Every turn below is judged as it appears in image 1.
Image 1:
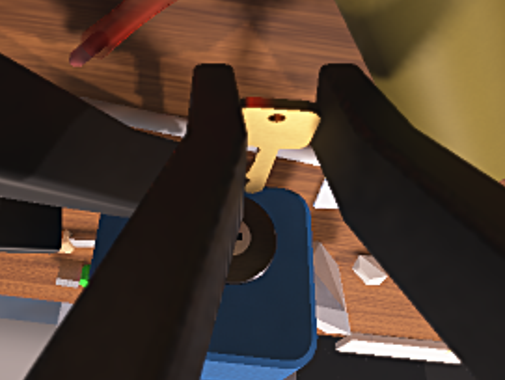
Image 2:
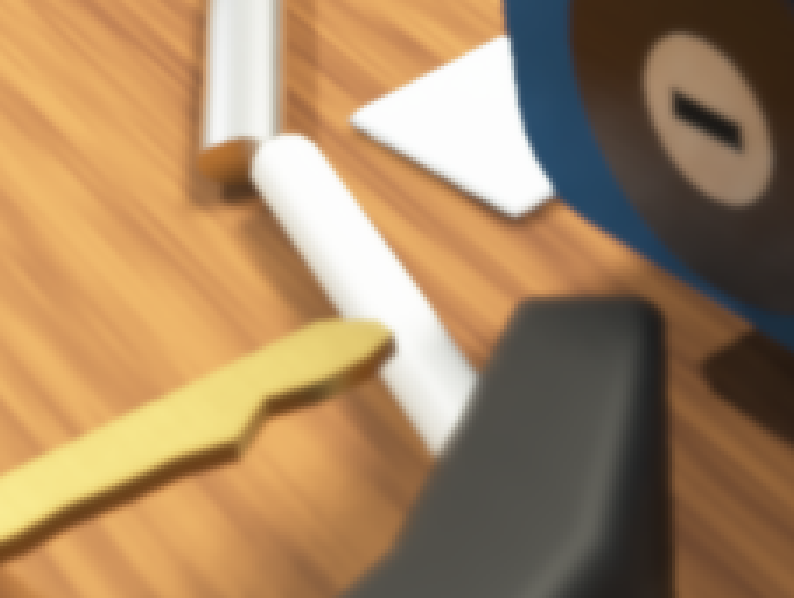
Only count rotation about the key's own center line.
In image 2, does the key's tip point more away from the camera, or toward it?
Away
